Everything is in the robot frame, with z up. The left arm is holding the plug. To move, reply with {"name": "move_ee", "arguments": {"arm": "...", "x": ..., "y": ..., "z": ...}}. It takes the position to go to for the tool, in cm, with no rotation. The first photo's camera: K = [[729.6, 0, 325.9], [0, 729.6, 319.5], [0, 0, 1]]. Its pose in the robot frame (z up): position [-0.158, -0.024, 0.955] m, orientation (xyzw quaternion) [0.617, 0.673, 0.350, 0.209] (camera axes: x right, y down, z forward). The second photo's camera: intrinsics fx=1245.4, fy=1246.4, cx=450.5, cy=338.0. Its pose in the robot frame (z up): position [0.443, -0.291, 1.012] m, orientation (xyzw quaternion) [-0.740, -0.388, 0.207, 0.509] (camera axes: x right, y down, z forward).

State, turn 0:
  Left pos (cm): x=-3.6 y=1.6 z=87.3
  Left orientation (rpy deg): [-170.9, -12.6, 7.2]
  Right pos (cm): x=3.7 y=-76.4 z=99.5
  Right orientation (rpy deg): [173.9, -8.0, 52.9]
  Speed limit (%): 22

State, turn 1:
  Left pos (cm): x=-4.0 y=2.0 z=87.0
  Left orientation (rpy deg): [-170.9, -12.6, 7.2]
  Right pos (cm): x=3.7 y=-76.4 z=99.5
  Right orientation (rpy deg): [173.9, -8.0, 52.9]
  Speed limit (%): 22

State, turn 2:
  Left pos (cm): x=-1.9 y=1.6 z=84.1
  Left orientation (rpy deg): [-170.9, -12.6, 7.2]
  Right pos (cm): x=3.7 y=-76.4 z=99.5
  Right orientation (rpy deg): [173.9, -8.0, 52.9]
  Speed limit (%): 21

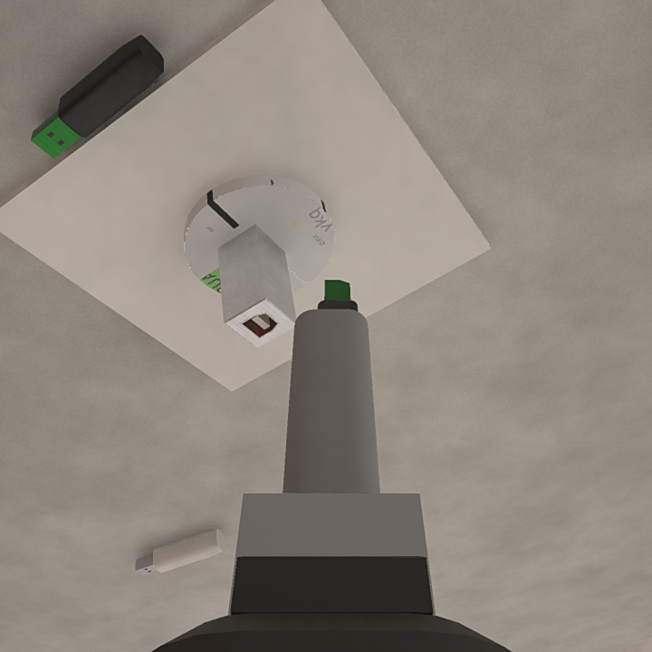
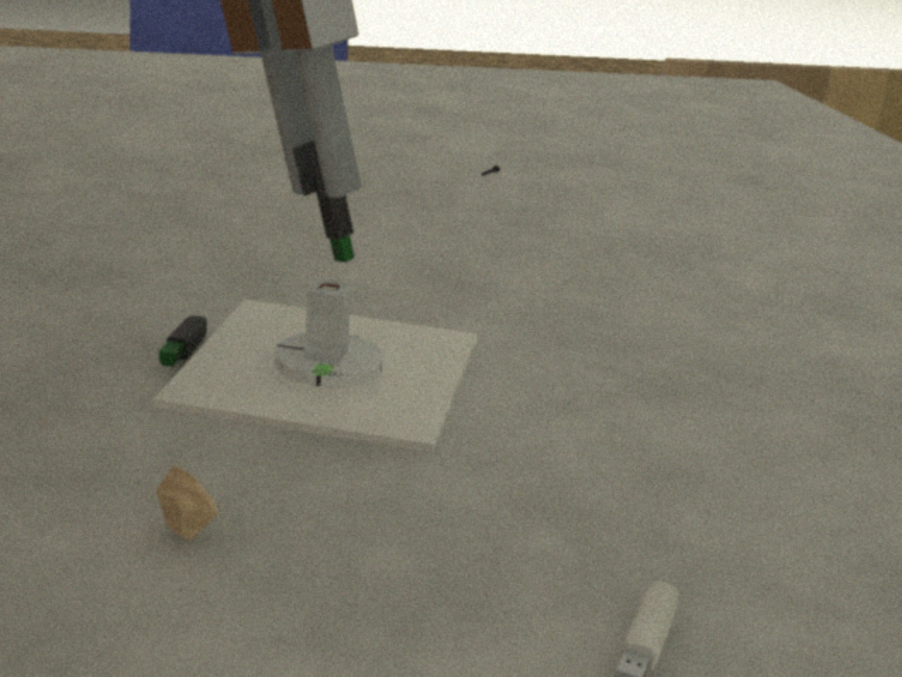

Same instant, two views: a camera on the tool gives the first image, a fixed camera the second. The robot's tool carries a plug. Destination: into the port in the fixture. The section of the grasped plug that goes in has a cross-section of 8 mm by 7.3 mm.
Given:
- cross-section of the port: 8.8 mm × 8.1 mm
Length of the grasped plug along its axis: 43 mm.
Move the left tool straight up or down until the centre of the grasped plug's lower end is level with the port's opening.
{"name": "move_ee", "arguments": {"arm": "left", "x": -1.9, "y": 1.6, "z": 83.7}}

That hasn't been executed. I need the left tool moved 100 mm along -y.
{"name": "move_ee", "arguments": {"arm": "left", "x": -1.9, "y": -8.4, "z": 84.1}}

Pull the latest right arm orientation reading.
[173.9, -8.0, 52.9]
